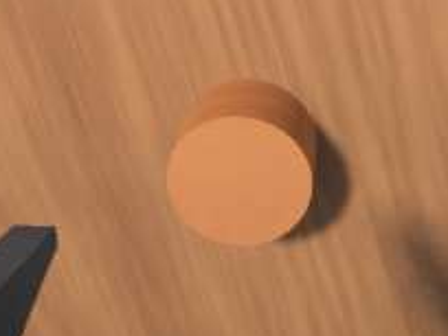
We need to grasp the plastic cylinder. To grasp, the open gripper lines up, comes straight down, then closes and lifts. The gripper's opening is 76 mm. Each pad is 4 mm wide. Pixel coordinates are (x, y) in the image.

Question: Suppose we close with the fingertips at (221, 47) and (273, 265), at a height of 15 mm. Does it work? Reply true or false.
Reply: true
